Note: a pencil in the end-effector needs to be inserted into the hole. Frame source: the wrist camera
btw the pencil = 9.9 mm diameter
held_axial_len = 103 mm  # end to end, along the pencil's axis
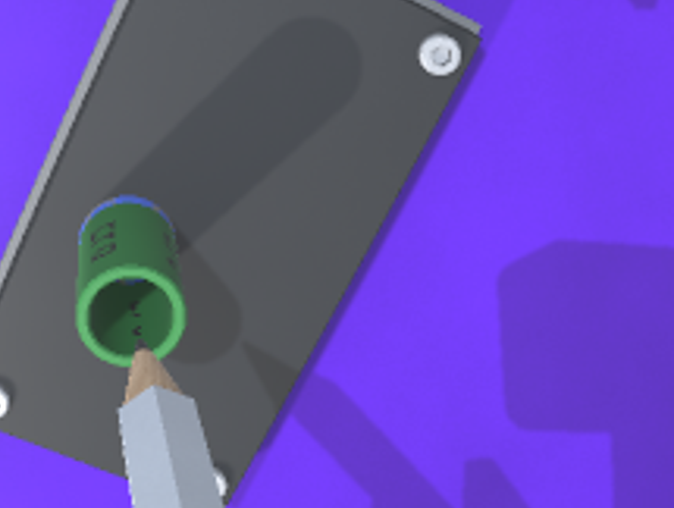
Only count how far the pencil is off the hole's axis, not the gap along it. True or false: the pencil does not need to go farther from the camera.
False

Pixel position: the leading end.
x=140, y=341

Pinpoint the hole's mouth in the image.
x=131, y=318

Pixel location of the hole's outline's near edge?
x=129, y=278

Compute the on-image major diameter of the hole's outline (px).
86

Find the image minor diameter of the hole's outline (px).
78

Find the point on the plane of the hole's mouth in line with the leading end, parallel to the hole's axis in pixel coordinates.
x=136, y=281

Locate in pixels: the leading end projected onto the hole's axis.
x=135, y=381

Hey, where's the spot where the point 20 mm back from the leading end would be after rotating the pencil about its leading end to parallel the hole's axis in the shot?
x=144, y=410
